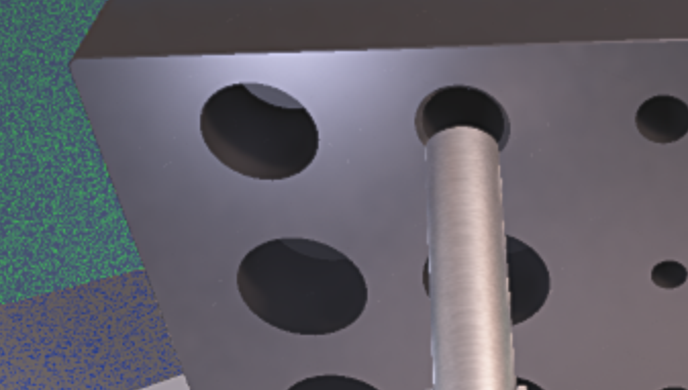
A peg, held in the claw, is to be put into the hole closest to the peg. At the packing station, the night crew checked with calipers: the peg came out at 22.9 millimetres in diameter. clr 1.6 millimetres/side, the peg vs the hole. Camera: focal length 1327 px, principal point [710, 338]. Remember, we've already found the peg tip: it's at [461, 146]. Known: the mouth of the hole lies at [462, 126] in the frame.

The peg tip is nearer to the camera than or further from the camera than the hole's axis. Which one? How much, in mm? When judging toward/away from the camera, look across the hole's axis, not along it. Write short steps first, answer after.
Leading end at [461, 146], hole at [462, 126]
Gap along the axis ≈ 6.1 mm
Pushed straight in, it lands at [463, 135]
Its miss has a component of 9.3 px further from the camera
Scale that way ≈ 2.64 px/mm
Offset = 9.3 / 2.64 = 3.5 mm
Answer: further, 3.5 mm

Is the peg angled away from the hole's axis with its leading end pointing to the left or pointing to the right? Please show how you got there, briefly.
Leading end at [461, 146]
50 mm back along its center line: [468, 277]
If it were straight, that would be at [445, 243]
The difference has a component of 28.4 px to the right
At about 3.49 px/mm, that's 28.4 / 3.49 = 8.1 mm
Its back end leans asin(8.1 / 50) = 9° that way, so its leading end points to the left
Answer: left

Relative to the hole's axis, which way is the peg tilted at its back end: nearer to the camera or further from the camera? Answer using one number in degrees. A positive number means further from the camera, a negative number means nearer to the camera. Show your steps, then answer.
If it were straight, the peg would be seen about 34° from end-on
It's seen about 50° from end-on
Its back end leans 50 - 34 = 16° further from the camera, so its leading end points nearer to the camera
Answer: 16

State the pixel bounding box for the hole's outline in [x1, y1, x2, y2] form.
[421, 90, 504, 160]

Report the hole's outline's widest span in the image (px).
84 px

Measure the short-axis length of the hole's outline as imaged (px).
68 px

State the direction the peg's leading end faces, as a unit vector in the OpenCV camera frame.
[-0.14, -0.85, 0.51]
